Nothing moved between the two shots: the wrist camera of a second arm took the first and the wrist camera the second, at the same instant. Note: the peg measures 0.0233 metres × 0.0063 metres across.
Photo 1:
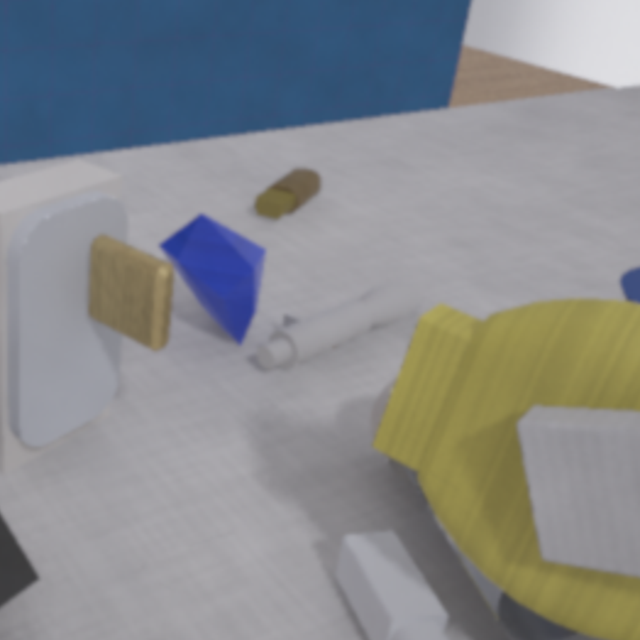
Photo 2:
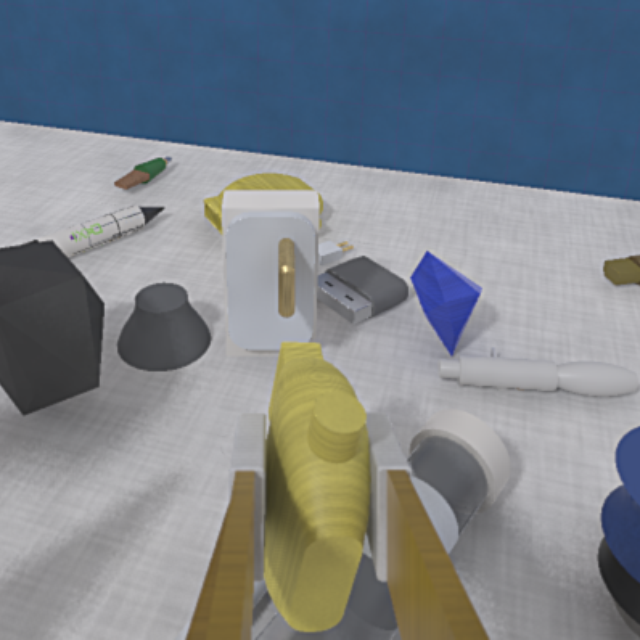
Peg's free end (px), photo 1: (167, 310)
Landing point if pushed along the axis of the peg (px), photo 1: (174, 271)
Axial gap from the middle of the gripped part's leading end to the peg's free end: 58 mm
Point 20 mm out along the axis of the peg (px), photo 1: (235, 343)
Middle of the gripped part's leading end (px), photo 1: (405, 375)
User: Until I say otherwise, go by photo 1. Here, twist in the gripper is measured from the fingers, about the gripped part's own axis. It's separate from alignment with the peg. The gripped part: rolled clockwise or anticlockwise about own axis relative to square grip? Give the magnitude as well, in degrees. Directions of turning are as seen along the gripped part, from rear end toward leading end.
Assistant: Clockwise, 8.2 degrees
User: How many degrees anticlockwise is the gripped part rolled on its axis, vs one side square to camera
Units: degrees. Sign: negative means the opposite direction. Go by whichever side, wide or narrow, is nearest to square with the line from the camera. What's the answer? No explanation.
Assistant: 24.2
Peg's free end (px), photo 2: (286, 294)
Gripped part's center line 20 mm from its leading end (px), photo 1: (509, 424)
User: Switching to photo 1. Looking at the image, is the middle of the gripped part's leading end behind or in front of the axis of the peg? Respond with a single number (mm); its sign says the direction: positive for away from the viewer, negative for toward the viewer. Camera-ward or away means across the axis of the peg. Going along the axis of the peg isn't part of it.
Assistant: -4
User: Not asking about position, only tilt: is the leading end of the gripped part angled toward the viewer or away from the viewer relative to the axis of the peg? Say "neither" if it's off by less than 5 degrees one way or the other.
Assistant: Toward
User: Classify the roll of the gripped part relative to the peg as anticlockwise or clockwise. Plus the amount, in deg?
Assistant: Clockwise, 8.0 degrees
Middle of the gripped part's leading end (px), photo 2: (293, 378)
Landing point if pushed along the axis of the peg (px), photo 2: (290, 272)
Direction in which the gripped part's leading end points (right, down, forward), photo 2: [-0.11, -0.47, 0.88]
